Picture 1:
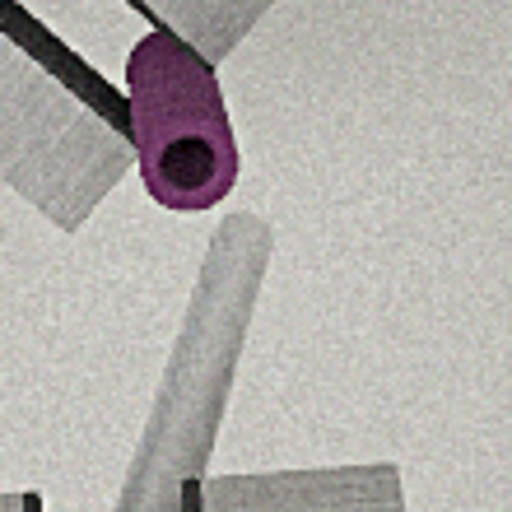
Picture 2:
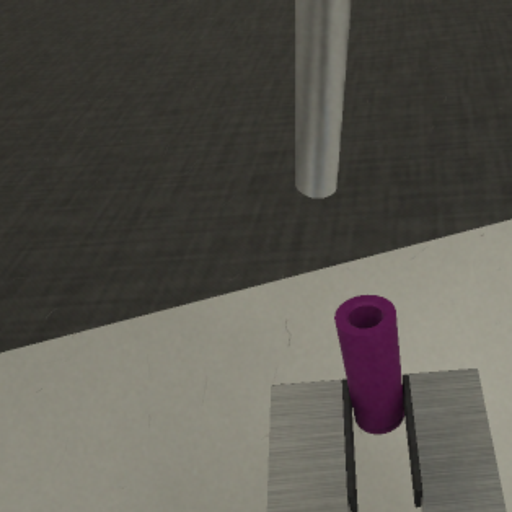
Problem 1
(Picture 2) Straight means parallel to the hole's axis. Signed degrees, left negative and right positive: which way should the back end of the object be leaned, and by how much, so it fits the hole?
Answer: -11°
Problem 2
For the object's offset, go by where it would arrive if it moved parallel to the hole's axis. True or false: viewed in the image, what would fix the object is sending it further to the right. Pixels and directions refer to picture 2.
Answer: True
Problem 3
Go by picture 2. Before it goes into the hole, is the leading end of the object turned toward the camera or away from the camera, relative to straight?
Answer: away
